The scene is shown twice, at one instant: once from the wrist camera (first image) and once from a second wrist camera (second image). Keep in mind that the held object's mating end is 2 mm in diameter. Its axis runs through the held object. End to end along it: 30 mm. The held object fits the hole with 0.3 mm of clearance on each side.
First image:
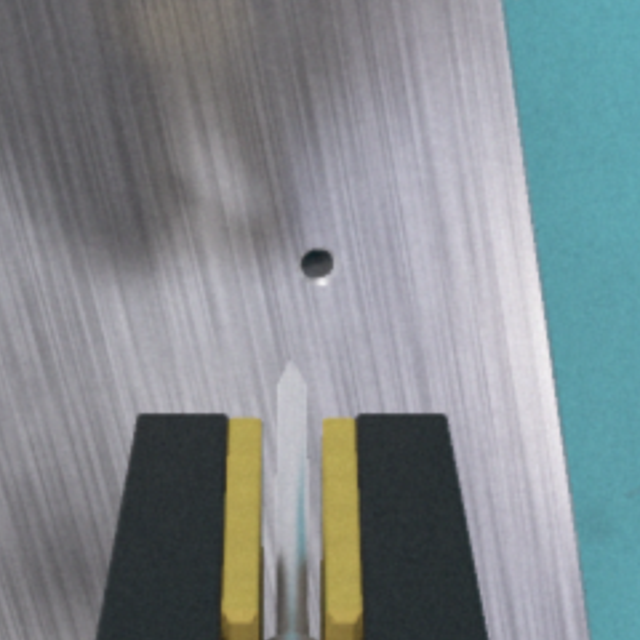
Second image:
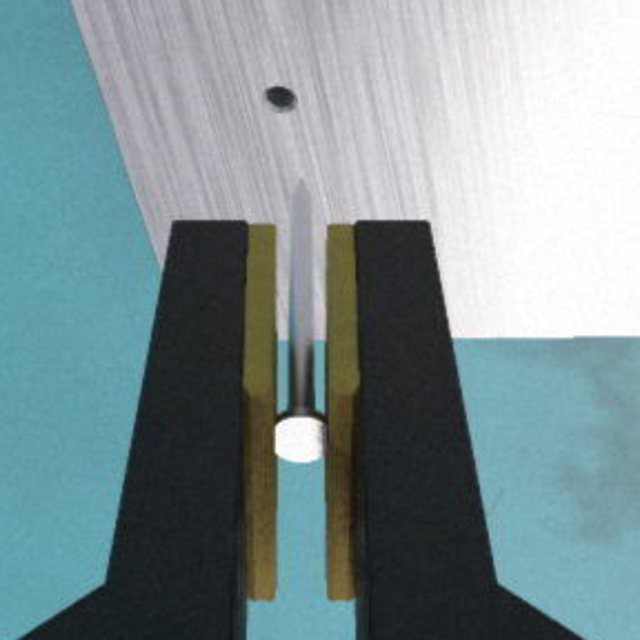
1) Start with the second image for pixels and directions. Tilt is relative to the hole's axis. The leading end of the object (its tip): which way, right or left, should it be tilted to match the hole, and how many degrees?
Right, 6°
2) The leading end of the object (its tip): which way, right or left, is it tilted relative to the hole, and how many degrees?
Left, 6°
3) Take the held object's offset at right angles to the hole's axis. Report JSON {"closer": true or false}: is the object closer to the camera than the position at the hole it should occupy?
{"closer": true}
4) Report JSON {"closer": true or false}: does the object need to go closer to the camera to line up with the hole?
{"closer": false}
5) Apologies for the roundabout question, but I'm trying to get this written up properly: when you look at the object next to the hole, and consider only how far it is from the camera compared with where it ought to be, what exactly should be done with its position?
Move it farther from the camera
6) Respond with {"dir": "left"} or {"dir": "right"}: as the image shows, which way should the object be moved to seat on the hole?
{"dir": "left"}
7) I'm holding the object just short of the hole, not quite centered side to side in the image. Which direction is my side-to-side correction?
Leftward.
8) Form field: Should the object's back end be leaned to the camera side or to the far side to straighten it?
The back end should be leaned 8° to the far side.
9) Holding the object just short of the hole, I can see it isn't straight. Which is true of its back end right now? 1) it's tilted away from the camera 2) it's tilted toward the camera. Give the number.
2
